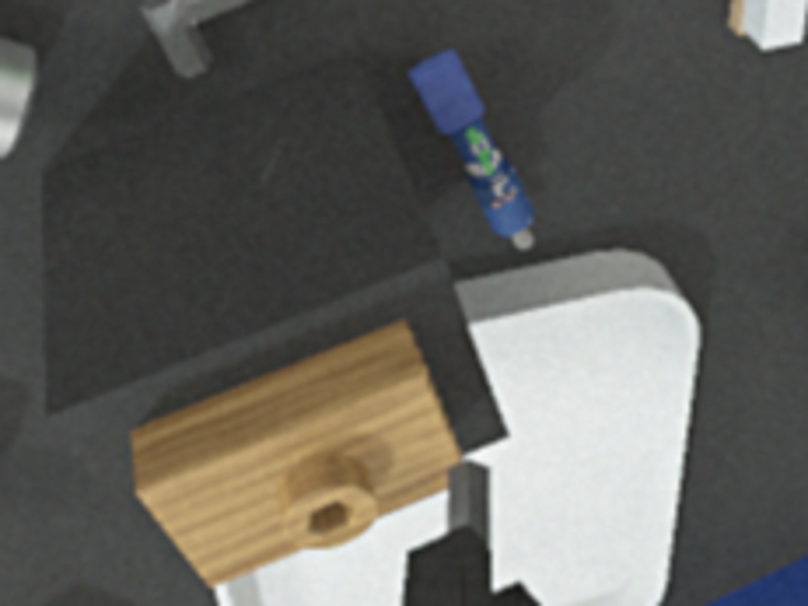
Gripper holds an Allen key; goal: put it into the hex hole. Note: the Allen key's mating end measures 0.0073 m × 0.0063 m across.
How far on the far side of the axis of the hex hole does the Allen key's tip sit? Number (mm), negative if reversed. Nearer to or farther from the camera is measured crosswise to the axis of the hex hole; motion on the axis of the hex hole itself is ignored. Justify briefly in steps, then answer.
Tip at [469, 474], hex hole at [332, 519]
Gap along the axis ≈ 8.3 mm
Pushed straight in, it lands at [454, 432]
Its miss has a component of 43.4 px toward the camera
Scale that way ≈ 4.14 px/mm
Offset = 43.4 / 4.14 = 10.5 mm
=> -10.5

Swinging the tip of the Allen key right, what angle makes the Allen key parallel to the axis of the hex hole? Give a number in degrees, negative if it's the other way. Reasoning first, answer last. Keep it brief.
Tip at [469, 474]
10 mm back along its center line: [469, 525]
If it were straight, that would be at [490, 527]
The difference has a component of 19.2 px left
At about 7.13 px/mm, that's 19.2 / 7.13 = 2.7 mm
Its rear end leans asin(2.7 / 10) = 16° that way, so its tip points right
=> -16

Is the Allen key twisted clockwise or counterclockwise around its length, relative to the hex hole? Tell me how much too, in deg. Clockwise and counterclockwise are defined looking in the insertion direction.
Unclear from this view: somewhere between 2° counterclockwise and 31° counterclockwise. I'd look again from closer, or from another side.

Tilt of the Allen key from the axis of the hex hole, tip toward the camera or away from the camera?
Away

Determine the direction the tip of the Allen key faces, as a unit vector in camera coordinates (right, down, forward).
[0.00, -0.54, 0.84]

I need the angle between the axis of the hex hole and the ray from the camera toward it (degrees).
52°

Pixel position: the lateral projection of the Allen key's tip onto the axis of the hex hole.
[343, 563]
